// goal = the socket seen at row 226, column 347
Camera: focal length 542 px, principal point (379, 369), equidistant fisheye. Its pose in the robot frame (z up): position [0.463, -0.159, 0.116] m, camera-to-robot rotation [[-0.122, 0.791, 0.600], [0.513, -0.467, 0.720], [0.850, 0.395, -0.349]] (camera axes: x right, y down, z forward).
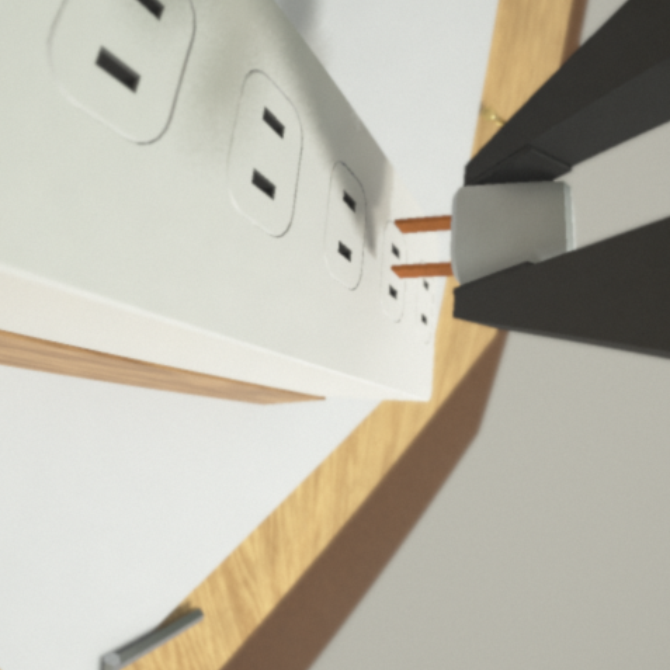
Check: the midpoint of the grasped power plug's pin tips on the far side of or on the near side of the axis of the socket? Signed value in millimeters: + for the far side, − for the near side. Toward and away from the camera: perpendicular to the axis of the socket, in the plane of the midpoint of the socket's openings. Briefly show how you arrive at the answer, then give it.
Tip at (396, 249), socket at (347, 226)
Gap along the axis ≈ 6.4 mm
Pushed straight in, it lands at (372, 250)
Its miss has a component of 24.0 px to the far side
Scale that way ≈ 1.45 px/mm
Offset = 24.0 / 1.45 = 16.6 mm
Final answer: 16.6
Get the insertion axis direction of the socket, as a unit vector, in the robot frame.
[0.29, -0.23, -0.93]
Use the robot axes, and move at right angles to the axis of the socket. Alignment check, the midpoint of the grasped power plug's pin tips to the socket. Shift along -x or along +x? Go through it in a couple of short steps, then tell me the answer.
Move toward the bottom of the picture ≈ -6.4 mm, along [0.90, -0.25, 0.35]
Move to the far side ≈ -16.5 mm, along [0.31, 0.94, -0.14]
x: -6.4 × 0.9 + -16.5 × 0.31 = -10.9 mm
Final answer: -x
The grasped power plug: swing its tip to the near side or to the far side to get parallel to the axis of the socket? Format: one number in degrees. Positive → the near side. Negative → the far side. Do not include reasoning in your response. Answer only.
2
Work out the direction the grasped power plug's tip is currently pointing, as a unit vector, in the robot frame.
[0.33, -0.20, -0.92]
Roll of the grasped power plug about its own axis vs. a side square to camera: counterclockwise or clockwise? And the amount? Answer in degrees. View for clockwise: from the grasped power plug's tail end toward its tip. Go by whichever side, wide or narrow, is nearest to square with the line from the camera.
23 deg clockwise
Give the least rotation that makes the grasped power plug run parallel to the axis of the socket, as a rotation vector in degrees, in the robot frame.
[-2, 2, -1]
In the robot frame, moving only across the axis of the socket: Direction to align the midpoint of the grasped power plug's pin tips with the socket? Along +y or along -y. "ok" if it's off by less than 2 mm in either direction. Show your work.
Move toward the bottom of the picture ≈ -6.4 mm, along [0.90, -0.25, 0.35]
Move to the far side ≈ -16.5 mm, along [0.31, 0.94, -0.14]
y: -6.4 × -0.25 + -16.5 × 0.94 = -13.9 mm
Final answer: -y
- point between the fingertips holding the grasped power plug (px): (477, 245)
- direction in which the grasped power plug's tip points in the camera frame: [-0.93, -0.01, 0.38]
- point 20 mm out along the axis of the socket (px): (430, 220)
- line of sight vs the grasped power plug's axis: 70 deg
